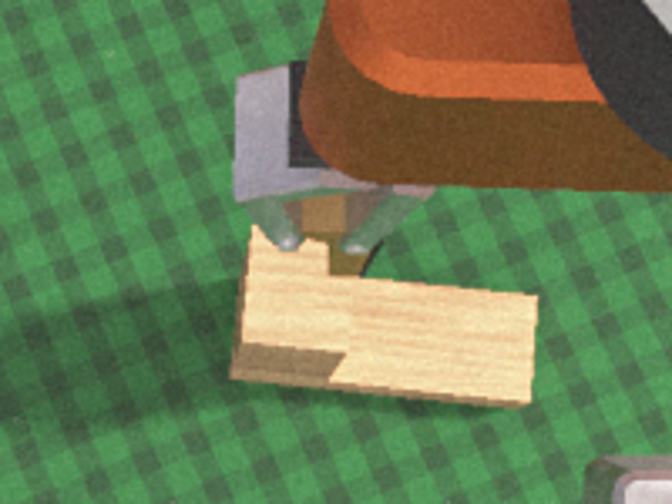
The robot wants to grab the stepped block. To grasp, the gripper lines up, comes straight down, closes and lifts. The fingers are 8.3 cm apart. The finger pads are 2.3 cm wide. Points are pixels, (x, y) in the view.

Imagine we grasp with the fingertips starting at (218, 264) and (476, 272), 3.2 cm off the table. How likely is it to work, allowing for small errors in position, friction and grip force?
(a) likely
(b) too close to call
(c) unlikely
a
